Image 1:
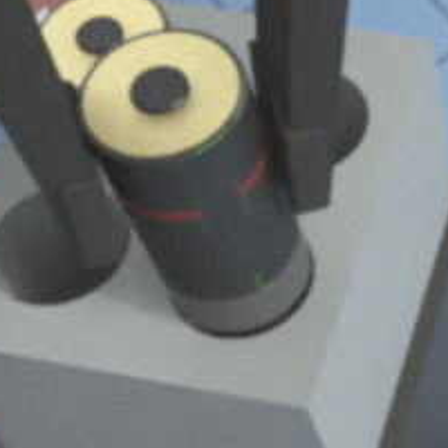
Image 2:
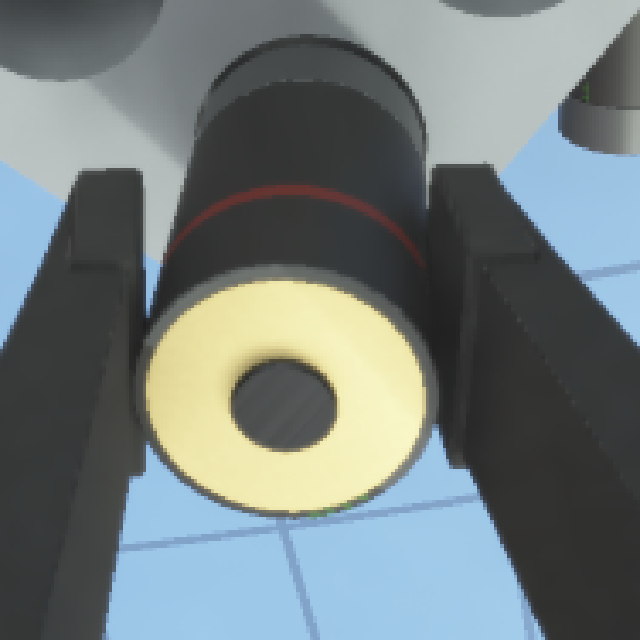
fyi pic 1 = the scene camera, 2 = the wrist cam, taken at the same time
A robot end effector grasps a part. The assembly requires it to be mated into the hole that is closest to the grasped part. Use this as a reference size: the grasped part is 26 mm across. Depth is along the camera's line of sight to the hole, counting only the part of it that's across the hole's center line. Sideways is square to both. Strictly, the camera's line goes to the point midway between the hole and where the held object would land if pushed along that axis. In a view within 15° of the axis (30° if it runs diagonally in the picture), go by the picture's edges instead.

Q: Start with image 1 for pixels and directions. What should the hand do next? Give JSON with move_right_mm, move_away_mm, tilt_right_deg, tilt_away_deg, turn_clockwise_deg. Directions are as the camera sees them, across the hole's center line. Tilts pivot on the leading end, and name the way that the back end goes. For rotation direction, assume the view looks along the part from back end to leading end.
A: {"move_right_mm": 0.0, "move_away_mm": 0.0, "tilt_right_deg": 0, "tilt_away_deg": 0, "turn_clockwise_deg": 0}
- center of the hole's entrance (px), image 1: (241, 275)
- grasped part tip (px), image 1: (239, 270)
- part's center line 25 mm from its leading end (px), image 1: (203, 189)
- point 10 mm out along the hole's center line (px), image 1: (228, 245)
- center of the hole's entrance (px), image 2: (310, 144)
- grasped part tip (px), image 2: (309, 150)
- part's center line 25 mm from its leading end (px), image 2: (299, 257)
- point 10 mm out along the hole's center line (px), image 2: (306, 182)
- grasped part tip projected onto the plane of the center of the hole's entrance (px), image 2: (310, 144)
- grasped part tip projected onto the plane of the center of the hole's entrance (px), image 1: (241, 275)

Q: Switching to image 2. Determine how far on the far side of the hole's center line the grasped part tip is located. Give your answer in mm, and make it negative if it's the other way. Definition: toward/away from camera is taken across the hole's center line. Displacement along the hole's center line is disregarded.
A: 0.0

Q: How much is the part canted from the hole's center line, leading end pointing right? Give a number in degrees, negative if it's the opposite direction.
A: 0.0
